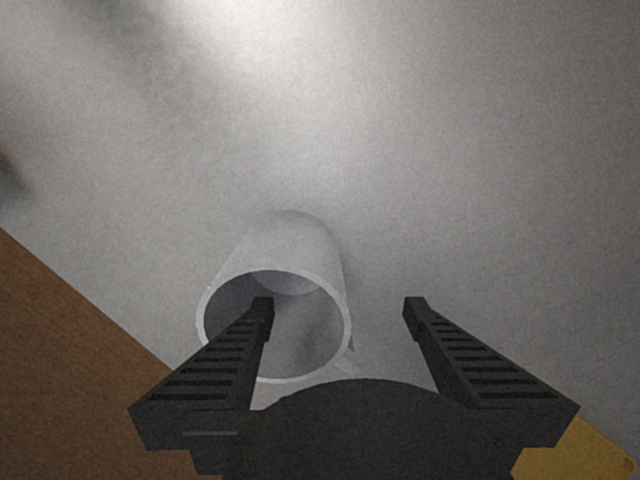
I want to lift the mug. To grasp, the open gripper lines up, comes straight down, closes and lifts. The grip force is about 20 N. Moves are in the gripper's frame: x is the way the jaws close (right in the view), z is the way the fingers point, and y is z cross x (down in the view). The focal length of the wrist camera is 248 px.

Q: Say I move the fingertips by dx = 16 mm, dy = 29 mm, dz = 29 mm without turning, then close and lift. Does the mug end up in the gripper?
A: Yes.
